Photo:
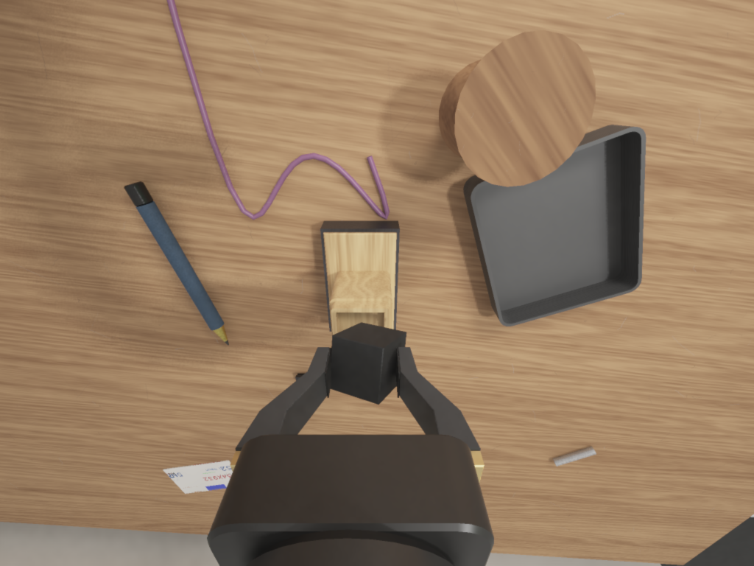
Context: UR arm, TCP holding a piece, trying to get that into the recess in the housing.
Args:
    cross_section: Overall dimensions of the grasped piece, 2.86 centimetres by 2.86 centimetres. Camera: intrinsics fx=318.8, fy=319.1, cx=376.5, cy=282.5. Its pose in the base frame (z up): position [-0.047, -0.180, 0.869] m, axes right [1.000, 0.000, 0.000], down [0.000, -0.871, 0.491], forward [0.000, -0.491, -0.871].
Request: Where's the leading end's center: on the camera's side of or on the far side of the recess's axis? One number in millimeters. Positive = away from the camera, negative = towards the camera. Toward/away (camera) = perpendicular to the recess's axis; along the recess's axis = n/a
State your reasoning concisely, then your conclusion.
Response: Leading end at (381, 350), recess at (360, 331)
Gap along the axis ≈ 17.6 mm
Pushed straight in, it lands at (381, 331)
Its miss has a component of 0.7 px towards the camera
Scale that way ≈ 1.27 px/mm
Offset = 0.7 / 1.27 = 0.6 mm
Answer: -0.6
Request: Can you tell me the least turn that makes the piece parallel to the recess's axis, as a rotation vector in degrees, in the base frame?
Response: [21, 26, 0]
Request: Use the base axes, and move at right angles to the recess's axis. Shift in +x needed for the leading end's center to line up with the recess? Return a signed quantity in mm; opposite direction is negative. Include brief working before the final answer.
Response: Move right ≈ -12.8 mm, along [1.00, -0.03, 0.00]
Move away from the camera ≈ 0.6 mm, along [-0.03, -1.00, 0.00]
x: -12.8 × 1.0 + 0.6 × -0.03 = -12.8 mm
Answer: -12.8
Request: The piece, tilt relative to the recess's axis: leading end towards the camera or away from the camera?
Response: away
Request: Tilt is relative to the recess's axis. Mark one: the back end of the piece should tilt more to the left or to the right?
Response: right
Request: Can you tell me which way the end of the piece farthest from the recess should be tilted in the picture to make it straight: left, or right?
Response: Right
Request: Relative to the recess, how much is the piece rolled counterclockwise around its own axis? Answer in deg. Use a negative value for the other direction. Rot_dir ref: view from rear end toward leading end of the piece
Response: 0
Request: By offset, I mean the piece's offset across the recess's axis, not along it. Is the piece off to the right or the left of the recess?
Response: It's off to the right.
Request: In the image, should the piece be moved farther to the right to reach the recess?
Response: No
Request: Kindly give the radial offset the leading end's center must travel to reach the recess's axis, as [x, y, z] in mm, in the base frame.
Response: [-12.8, -0.2, 0.0]
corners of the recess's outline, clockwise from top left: (335, 312), (384, 312), (384, 349), (338, 349)
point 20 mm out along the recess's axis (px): (359, 353)
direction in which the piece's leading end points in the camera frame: [0.43, -0.10, 0.90]
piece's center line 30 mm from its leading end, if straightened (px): (382, 391)
